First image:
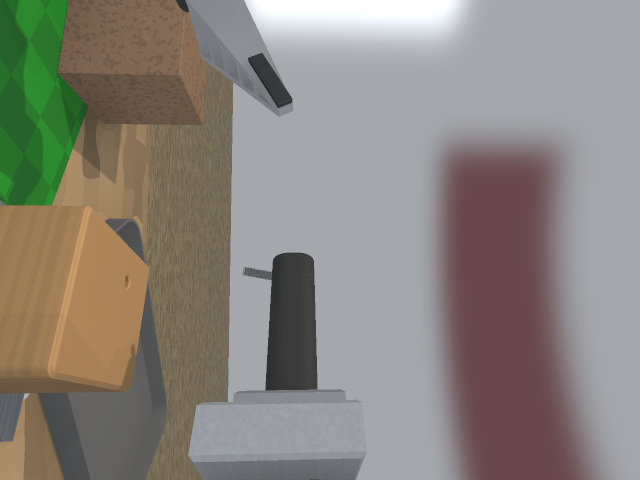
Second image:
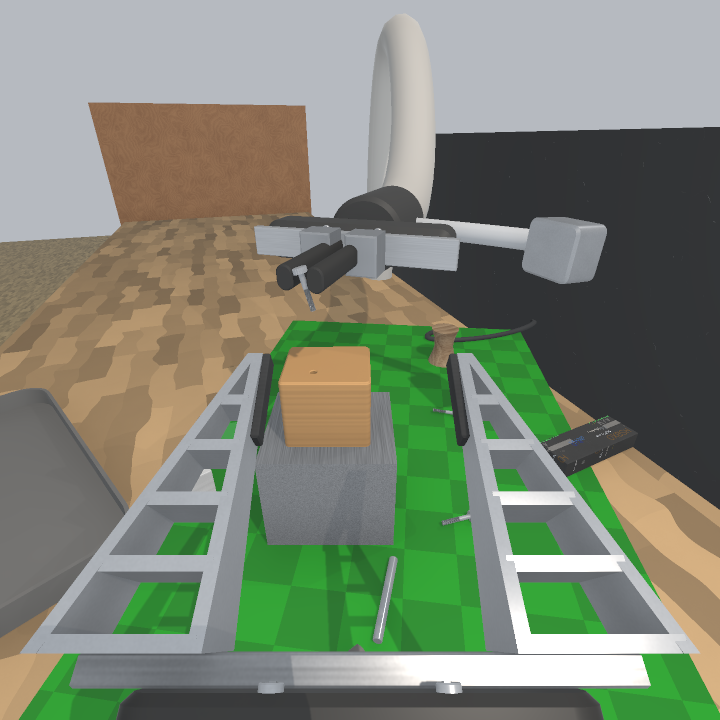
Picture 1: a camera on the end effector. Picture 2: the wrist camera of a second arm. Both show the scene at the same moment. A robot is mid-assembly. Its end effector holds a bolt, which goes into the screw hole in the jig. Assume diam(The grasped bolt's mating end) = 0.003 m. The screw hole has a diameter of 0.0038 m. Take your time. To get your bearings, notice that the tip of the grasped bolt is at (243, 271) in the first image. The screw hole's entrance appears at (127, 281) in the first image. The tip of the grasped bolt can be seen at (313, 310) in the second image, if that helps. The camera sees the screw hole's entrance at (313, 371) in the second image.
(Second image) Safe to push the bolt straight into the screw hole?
No. Swing the bolt's tail end 14.7 deg right and 7.8 deg closer to the camera, pivoting on its tip. Move the bolt 2.1 mm left and 3.0 mm farther from the camera. Then slide it straight in.
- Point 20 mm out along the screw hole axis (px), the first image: (191, 281)
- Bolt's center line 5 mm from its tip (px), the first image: (258, 273)
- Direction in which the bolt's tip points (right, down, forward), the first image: [-0.95, -0.20, -0.25]
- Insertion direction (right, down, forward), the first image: [-1.00, 0.00, -0.05]
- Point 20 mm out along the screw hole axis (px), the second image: (311, 338)
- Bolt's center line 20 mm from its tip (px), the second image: (300, 271)
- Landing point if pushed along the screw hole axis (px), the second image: (317, 374)
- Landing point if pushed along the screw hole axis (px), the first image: (126, 271)
